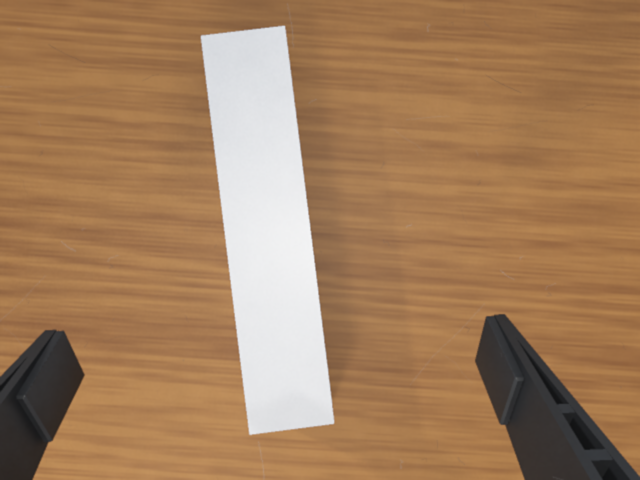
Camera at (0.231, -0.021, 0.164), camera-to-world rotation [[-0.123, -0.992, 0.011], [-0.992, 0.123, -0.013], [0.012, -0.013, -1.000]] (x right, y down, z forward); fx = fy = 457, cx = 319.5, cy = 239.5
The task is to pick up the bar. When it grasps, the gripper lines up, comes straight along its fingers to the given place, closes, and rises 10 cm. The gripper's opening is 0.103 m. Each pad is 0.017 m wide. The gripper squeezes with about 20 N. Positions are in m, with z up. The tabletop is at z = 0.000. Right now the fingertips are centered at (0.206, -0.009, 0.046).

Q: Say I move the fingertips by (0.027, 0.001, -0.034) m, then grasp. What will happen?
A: It's held firmly, and lifts cleanly.
